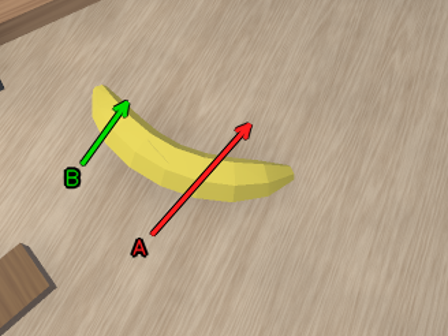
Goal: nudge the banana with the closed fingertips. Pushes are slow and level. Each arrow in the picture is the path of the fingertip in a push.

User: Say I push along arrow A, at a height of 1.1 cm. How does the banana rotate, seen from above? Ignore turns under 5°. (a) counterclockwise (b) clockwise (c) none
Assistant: a
